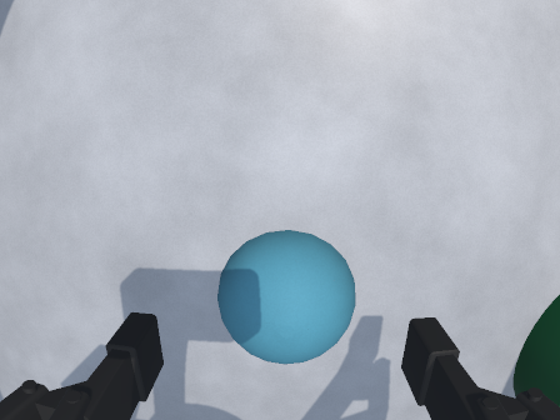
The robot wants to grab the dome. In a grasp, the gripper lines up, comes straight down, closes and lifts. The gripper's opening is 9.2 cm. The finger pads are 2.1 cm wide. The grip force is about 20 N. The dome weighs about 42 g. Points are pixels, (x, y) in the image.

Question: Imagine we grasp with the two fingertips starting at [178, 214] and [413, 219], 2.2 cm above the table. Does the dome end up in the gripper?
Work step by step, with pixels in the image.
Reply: Way in: clear.
Between the pads: nothing. They close 1.0 cm to the side of it.
Answer: No.
